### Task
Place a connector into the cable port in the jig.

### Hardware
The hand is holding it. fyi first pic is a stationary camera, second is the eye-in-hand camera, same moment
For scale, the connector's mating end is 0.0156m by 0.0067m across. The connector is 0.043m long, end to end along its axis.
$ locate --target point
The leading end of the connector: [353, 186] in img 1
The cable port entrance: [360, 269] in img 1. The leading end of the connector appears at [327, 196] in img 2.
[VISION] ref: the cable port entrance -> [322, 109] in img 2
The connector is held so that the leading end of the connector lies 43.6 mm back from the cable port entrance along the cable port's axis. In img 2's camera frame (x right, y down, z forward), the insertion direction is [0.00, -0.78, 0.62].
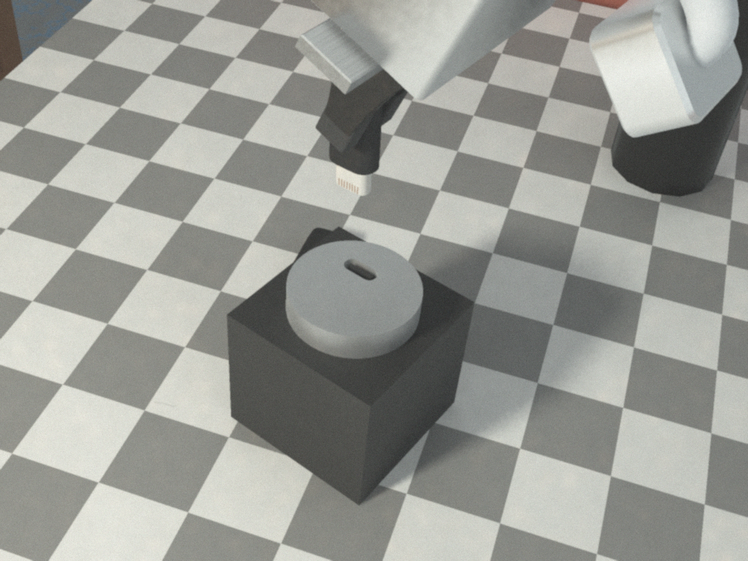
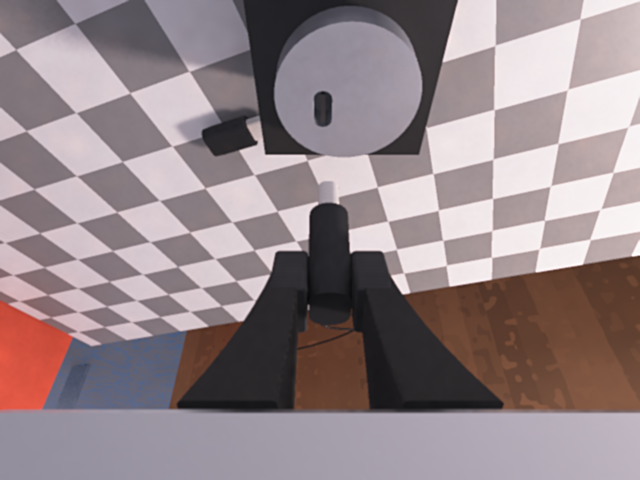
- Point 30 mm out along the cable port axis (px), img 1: [365, 216]
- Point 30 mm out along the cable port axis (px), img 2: [323, 157]
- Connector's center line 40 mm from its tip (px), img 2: [329, 299]
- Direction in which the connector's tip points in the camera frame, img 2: [0.00, -0.81, 0.59]
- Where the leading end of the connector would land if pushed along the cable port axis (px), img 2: [326, 122]
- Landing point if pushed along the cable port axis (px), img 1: [347, 265]
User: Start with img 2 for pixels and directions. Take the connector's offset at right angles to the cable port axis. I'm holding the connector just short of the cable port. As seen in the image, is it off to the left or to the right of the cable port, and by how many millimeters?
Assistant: To the right, 1 mm
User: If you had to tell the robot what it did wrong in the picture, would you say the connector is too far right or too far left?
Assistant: I'd say it's too far right.
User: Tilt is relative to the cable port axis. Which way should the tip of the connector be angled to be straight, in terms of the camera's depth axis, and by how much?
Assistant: Away from the camera, 2.5°
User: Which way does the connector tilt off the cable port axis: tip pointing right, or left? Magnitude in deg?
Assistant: Right, 0.1 degrees
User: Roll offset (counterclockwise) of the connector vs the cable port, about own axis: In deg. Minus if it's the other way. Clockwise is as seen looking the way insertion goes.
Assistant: 0.0
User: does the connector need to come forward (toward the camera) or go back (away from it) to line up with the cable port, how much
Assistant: forward, 6 mm
